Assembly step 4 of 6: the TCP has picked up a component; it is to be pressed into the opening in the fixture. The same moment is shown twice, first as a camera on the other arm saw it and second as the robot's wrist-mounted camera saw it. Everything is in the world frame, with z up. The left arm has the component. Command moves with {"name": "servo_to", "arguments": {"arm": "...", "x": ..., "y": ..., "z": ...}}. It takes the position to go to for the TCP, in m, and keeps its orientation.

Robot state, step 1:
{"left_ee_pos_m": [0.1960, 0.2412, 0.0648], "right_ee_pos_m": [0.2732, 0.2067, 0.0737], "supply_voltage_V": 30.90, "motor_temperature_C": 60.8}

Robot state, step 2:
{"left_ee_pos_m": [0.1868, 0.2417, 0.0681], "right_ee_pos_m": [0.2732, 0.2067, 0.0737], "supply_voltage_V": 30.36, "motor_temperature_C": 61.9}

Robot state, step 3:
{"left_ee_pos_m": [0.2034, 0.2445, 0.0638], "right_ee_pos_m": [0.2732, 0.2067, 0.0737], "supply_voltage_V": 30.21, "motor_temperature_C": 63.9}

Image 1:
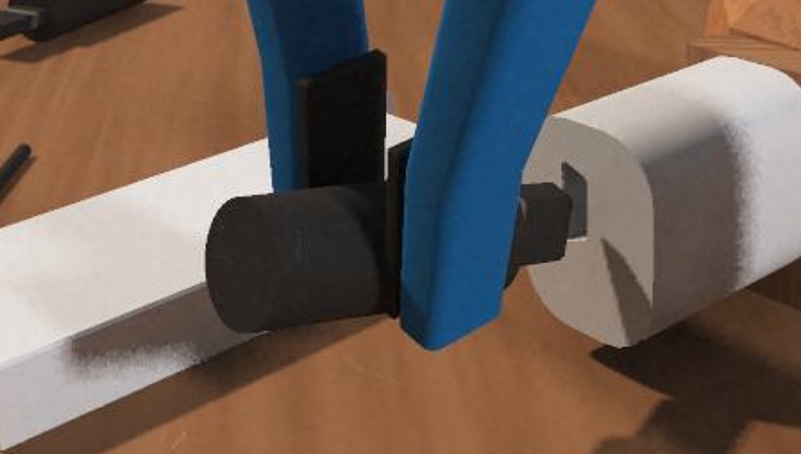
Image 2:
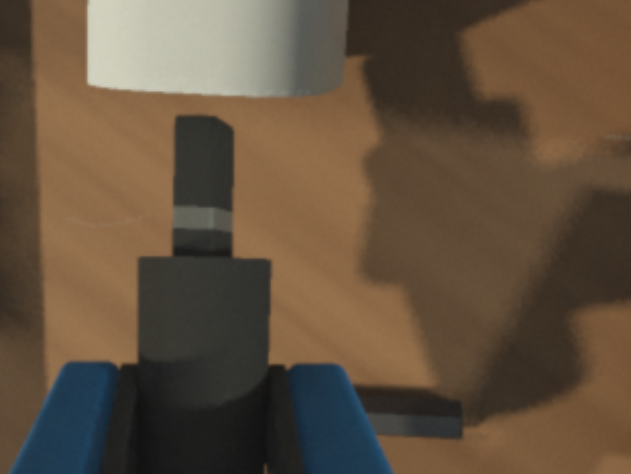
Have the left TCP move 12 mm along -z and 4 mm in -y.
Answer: {"name": "servo_to", "arguments": {"arm": "left", "x": 0.2034, "y": 0.2405, "z": 0.0518}}
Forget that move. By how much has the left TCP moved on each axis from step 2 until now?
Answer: [0.0166, 0.0028, -0.0043]
